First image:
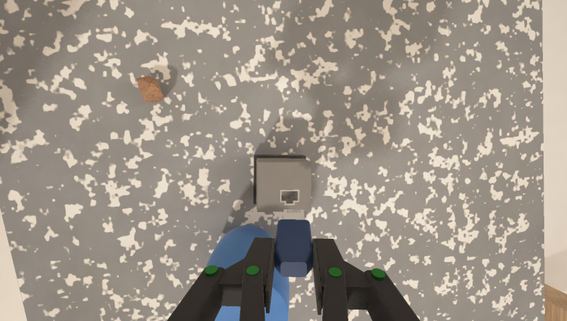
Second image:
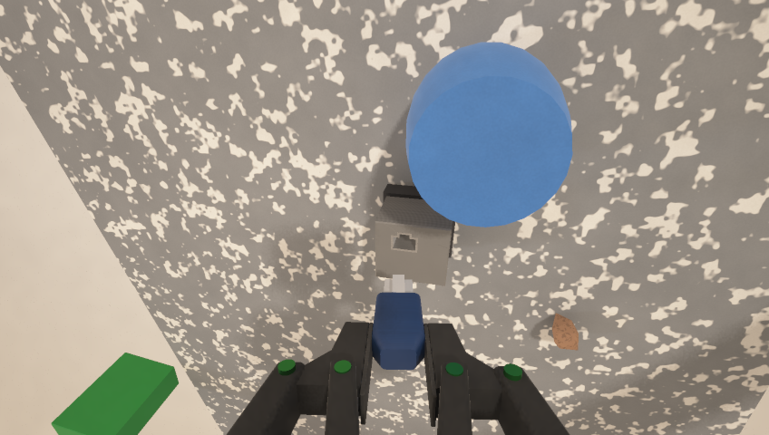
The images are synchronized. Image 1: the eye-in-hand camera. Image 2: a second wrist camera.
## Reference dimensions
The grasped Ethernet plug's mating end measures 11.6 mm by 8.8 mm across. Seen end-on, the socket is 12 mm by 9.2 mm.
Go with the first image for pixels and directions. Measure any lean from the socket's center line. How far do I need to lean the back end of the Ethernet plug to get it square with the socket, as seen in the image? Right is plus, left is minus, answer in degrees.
10°
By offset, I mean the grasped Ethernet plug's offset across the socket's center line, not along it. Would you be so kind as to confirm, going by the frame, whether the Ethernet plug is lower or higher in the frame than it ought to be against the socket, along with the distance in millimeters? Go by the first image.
Lower, 2.4 mm
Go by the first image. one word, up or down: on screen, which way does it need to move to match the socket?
up
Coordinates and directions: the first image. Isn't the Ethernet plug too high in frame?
No
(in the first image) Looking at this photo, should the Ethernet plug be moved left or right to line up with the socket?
It should be moved right.
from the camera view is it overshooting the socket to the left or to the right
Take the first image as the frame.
to the left
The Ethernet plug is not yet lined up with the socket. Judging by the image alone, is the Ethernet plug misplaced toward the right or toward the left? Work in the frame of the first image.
Toward the left
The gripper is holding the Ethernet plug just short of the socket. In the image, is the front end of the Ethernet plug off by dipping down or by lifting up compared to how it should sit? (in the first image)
up
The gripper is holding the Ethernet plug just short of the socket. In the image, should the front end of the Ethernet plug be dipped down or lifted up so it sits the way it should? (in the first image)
down
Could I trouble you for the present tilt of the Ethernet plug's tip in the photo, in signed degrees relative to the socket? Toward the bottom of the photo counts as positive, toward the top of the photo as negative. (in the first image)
-12°
